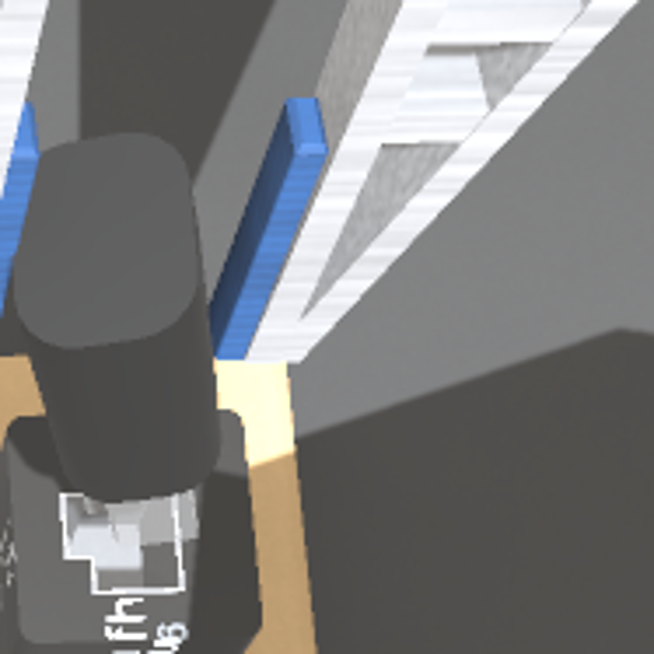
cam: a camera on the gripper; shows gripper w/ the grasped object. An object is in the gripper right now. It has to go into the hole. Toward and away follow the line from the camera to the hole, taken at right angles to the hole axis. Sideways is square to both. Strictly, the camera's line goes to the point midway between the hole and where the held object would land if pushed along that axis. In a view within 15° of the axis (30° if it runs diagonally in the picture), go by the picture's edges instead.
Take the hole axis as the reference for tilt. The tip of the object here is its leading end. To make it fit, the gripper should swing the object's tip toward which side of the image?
Left
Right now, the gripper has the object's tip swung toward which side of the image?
Right
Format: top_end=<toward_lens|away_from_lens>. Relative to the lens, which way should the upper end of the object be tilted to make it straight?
top_end=away_from_lens
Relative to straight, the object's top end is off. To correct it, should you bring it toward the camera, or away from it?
away
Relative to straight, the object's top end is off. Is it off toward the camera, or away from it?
toward
